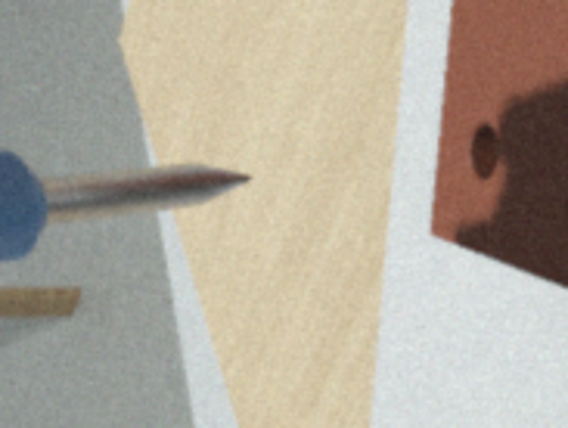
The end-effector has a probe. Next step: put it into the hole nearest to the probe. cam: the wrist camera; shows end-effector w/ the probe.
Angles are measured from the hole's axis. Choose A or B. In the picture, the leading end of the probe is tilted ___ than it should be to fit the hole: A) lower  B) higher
B
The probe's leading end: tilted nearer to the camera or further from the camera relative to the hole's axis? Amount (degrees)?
Further, 15°
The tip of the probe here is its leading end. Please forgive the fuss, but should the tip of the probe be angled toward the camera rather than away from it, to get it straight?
Yes
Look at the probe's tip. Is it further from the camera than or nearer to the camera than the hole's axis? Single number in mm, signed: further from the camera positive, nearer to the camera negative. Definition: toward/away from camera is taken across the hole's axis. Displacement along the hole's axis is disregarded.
-4
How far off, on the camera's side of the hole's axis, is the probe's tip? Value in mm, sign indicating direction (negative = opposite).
+4
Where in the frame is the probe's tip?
[250, 178]
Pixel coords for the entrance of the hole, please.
[482, 151]
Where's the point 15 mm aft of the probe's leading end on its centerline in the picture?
[133, 191]
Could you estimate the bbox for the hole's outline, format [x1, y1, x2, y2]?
[468, 123, 497, 179]
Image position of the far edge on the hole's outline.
[468, 151]
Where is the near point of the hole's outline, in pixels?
[497, 151]
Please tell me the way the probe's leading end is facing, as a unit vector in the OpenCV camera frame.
[0.74, -0.13, 0.66]
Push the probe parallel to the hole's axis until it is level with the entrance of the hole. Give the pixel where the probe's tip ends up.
[497, 184]
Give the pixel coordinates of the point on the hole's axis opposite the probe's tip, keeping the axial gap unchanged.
[239, 142]
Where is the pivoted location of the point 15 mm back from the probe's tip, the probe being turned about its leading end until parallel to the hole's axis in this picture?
[117, 174]
